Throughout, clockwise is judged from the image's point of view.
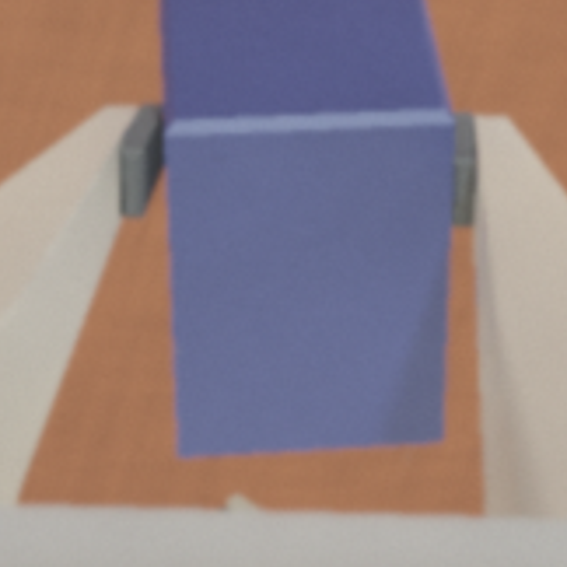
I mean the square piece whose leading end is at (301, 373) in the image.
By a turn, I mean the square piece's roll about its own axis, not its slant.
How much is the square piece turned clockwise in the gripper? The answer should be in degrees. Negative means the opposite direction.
-7
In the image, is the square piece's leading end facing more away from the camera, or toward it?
Away
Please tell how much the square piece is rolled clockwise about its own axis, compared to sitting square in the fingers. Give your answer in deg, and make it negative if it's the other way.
-7
